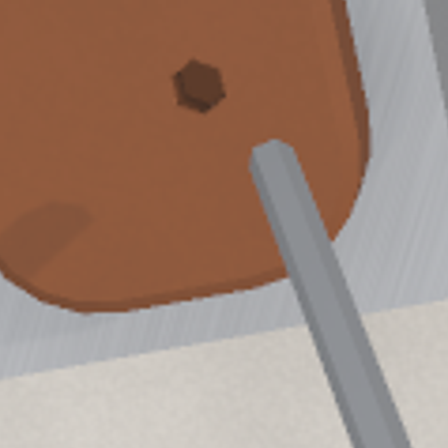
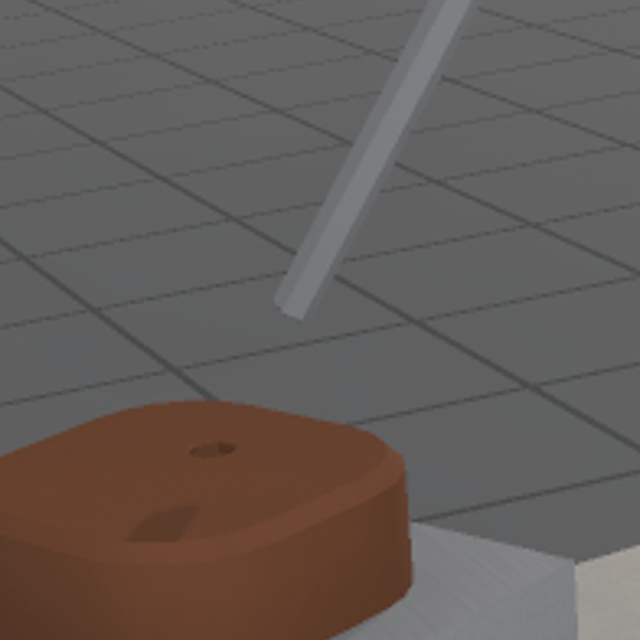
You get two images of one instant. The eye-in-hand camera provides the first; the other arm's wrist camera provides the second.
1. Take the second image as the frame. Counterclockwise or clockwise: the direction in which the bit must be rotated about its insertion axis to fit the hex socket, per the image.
counterclockwise

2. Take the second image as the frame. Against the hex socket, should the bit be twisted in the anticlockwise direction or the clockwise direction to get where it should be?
anticlockwise

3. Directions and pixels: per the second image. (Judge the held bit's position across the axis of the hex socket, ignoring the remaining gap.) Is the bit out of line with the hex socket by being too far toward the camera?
No

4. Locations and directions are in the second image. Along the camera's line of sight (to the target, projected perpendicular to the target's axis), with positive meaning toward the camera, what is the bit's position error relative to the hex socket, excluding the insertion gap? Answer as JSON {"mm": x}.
{"mm": -1.2}

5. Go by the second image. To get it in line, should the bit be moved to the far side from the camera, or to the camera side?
To the camera side, 1.2 mm.

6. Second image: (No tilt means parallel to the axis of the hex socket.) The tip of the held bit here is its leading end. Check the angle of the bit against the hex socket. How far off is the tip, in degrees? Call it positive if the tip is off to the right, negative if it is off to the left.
-29.9°

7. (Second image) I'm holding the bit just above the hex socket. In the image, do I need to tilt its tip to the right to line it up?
Yes

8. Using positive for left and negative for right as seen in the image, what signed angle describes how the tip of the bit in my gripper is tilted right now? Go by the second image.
29.9°

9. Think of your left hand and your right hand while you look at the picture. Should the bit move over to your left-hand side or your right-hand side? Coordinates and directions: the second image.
It should move over to the left-hand side.

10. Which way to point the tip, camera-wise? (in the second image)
Toward the camera.

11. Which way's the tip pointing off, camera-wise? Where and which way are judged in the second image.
Away from the camera.

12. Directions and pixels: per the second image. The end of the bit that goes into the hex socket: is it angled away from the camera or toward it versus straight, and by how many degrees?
Away from the camera, 10.9°
